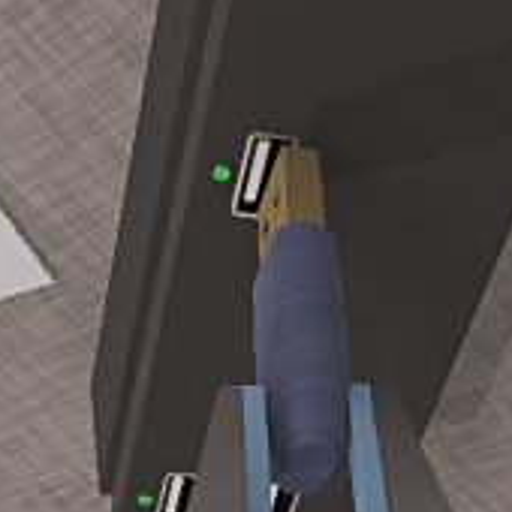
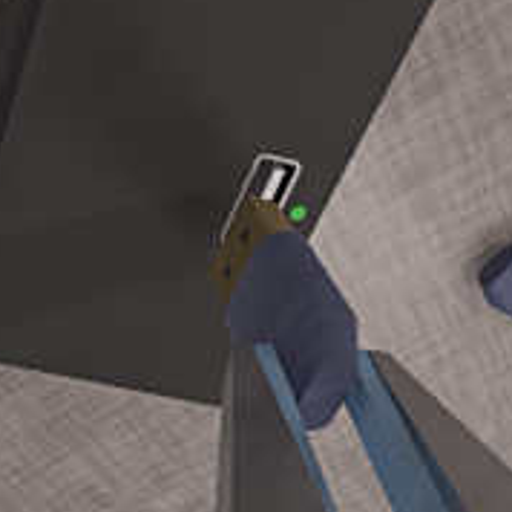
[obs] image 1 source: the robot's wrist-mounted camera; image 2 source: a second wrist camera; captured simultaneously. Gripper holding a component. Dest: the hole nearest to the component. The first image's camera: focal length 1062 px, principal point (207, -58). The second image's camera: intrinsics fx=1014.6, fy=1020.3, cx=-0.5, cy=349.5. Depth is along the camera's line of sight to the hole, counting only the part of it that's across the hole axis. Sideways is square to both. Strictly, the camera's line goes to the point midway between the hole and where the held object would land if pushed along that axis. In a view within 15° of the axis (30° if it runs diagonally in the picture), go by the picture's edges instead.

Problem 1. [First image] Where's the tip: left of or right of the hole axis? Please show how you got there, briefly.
Tip at (287, 180), hole at (264, 177)
Gap along the axis ≈ 4.0 mm
Pushed straight in, it lands at (285, 158)
Its miss has a component of 22.5 px right
Scale that way ≈ 8.03 px/mm
Offset = 22.5 / 8.03 = 2.8 mm
Answer: Right

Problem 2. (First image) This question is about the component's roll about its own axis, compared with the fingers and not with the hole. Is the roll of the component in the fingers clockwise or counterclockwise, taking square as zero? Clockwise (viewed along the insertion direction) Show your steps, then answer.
Across its tip, its midline runs from (269, 177) to (305, 183)
Square in the fingers, that would run from (268, 180) to (306, 180)
So it's rolled about 13° clockwise
Answer: Clockwise

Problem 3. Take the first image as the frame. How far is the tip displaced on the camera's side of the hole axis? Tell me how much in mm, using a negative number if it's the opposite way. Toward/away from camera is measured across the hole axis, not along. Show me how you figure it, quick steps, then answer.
The first image: tip at (287, 180), hole at (264, 177)
The second image: tip at (242, 237), hole at (259, 203)
Let g be the gap along the axis, d the offset away from the first image's camera, and s the offset to the right in the first image
s ≈ 2.8 mm
In the first image it looks 0.6 mm out along the axis: 0.67 g + 0.74 d - 0.01 s = 0.6
In the second image it looks 3.2 mm out along the axis: 0.55 g - 0.74 d - 0.39 s = 3.2
Solving: g = 4.0 mm, d = -2.8 mm
Answer: 2.8

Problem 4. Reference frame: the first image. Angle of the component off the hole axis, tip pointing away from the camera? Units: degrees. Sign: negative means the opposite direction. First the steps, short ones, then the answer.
Tip at (287, 180)
30 mm back along its center line: (303, 413)
If it were straight, that would be at (309, 395)
The difference has a component of 18.1 px farther from the camera
At about 6.75 px/mm, that's 18.1 / 6.75 = 2.7 mm
Its rear end leans asin(2.7 / 30) = 5° that way, so its tip points closer to the camera
Answer: -5

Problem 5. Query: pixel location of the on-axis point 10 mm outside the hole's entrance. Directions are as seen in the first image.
(268, 235)

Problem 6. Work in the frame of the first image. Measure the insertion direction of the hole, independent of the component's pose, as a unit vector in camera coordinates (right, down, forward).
[-0.01, -0.49, 0.87]

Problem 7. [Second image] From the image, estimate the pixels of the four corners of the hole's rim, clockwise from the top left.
(261, 156), (298, 165), (258, 246), (223, 238)

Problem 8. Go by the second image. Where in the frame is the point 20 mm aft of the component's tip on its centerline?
(283, 316)

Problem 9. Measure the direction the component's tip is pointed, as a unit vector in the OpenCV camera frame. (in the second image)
[-0.04, -0.54, 0.84]

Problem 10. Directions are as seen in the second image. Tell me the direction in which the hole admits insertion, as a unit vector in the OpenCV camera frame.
[-0.02, -0.62, 0.79]

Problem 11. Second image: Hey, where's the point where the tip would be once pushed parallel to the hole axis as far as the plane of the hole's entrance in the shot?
(236, 221)

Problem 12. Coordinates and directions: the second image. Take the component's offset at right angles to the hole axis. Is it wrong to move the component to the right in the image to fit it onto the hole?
No

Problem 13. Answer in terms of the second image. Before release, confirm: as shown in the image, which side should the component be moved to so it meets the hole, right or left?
Right
